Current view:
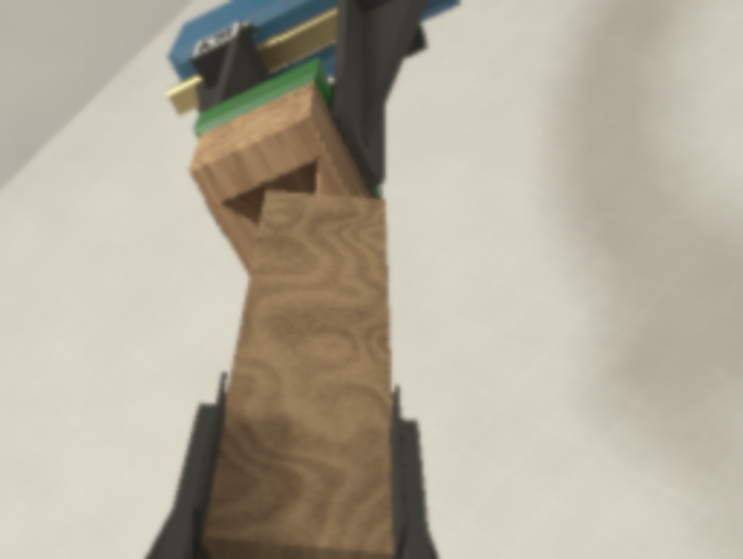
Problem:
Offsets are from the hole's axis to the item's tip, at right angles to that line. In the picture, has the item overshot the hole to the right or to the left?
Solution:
It has overshot to the right.
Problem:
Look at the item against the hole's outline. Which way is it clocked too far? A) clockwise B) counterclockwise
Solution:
A
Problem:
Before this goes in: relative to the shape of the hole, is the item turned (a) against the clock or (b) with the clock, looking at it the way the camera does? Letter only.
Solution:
b
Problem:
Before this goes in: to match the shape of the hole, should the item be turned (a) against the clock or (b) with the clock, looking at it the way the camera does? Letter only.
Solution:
a
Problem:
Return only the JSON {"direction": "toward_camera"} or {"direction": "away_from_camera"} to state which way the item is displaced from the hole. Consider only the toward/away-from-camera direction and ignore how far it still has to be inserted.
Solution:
{"direction": "toward_camera"}
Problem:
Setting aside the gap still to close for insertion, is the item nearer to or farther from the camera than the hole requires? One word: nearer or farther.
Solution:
nearer
